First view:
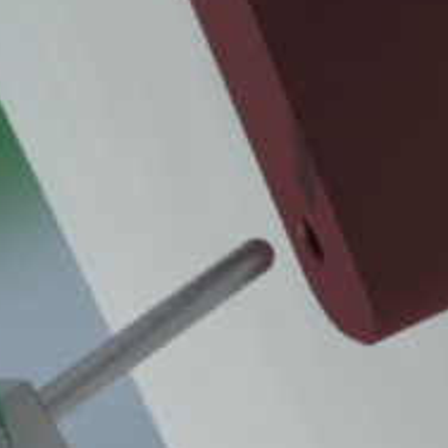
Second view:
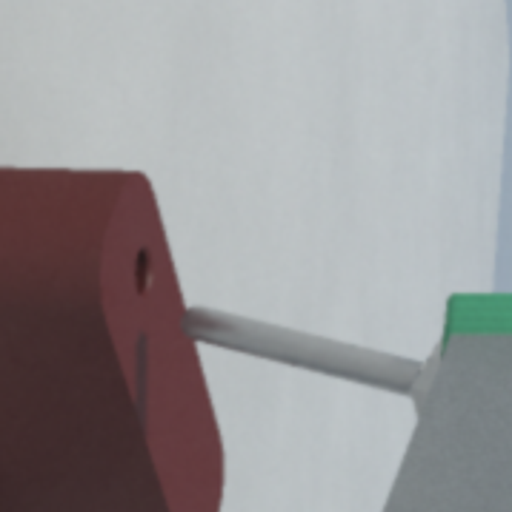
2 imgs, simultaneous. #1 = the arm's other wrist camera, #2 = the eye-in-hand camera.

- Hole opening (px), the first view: (310,241)
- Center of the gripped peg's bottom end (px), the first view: (268,247)
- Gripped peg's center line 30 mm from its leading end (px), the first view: (53,402)
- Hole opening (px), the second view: (144,272)
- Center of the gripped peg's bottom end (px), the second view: (184,319)
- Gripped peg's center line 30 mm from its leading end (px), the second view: (413,379)
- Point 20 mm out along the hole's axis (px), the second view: (314,277)
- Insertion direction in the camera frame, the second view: [-1.00, -0.03, 0.04]
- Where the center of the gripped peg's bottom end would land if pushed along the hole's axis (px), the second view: (137,317)
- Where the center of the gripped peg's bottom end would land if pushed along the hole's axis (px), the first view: (316,224)
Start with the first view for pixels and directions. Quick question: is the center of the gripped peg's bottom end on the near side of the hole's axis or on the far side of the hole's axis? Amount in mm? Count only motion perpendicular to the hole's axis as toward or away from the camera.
Near side, 5 mm
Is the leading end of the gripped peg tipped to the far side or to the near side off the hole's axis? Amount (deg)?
Far side, 19.2°
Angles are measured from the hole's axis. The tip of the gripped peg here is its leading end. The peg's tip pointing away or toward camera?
away
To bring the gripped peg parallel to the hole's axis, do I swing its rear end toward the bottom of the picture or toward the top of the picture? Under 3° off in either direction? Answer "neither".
Up
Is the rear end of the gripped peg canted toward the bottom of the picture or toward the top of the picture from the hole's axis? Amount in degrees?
Down, 9.4°
